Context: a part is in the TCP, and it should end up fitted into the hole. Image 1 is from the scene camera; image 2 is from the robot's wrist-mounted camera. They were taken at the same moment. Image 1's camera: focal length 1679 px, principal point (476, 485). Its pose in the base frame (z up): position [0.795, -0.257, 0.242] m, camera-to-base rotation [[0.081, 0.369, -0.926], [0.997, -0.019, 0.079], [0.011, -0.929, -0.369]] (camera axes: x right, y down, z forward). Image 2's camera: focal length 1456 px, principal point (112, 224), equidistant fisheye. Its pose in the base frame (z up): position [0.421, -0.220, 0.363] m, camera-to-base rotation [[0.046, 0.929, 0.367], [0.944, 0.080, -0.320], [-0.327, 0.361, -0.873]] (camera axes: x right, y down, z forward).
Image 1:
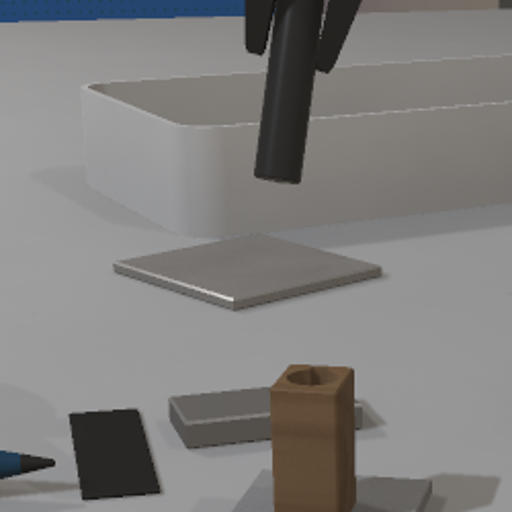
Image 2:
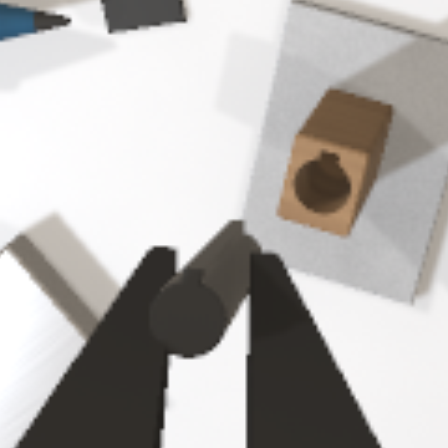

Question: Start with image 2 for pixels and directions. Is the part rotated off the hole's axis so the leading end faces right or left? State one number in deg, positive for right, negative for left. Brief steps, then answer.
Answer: Leading end at (234, 259)
50 mm back along its center line: (188, 318)
If it were straight, that would be at (117, 433)
The difference has a component of 62.5 px right
At about 8.97 px/mm, that's 62.5 / 8.97 = 7.0 mm
Its tail end leans asin(7.0 / 50) = 8° that way, so its leading end points left
=> -8

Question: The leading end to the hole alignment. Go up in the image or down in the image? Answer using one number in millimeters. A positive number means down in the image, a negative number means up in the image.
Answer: 1.4

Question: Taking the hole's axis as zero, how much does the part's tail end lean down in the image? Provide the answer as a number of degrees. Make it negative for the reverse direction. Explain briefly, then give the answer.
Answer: Leading end at (234, 259)
50 mm back along its center line: (188, 318)
If it were straight, that would be at (117, 433)
The difference has a component of 113.9 px up in the image
At about 8.15 px/mm, that's 113.9 / 8.15 = 14.0 mm
Its tail end leans asin(14.0 / 50) = 16° that way, so its leading end points down in the image
=> -16

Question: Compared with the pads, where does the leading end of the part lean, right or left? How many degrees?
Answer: 6° right
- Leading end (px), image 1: (277, 180)
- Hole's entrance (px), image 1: (312, 377)
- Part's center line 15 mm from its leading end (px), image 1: (288, 94)
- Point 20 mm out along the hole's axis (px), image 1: (309, 270)
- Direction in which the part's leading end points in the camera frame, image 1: [-0.14, 0.99, 0.09]
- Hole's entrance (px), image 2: (322, 186)
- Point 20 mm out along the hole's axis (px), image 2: (295, 232)
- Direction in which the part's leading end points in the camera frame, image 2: [0.18, -0.10, 0.98]
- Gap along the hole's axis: 35.7 mm
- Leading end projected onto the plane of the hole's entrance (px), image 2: (289, 174)
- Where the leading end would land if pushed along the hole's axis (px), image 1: (283, 375)
